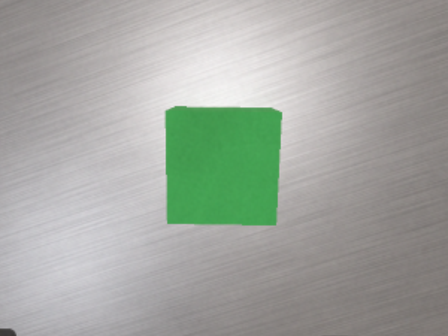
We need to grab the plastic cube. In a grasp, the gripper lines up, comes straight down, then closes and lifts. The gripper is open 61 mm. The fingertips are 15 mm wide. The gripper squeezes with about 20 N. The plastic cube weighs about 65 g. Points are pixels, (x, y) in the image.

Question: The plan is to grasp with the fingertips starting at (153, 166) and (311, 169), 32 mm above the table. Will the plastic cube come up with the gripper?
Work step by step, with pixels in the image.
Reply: Way in: clear.
The fingers overlap it by 10 mm from their tips.
Width at the pads: 41 mm
Once gripped, the pads press on it head-on.
Weight: about 65 g
Center of mass: (222, 162), 1 mm horizontally from the middle of where it's gripped
The pads can hold that.
Answer: Yes.
